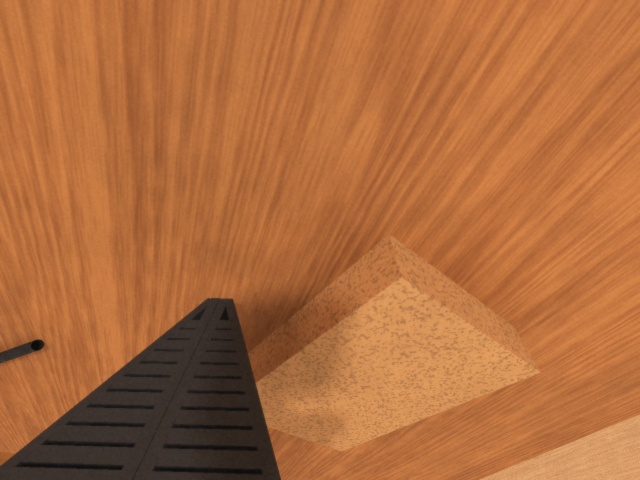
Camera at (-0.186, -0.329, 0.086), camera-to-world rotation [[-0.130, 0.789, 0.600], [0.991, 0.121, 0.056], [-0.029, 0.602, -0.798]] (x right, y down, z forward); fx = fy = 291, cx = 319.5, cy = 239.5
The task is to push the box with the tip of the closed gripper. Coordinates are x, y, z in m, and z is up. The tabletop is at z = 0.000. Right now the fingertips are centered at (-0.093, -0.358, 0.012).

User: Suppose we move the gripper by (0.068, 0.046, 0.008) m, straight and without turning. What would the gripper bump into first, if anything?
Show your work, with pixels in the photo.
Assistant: Path of the gripper's tip: (222, 306) to (317, 414)
Height above the table: 0.012 m to 0.020 m
After 0.025 m, a finger hits the box at (274, 369).
Answer: The box
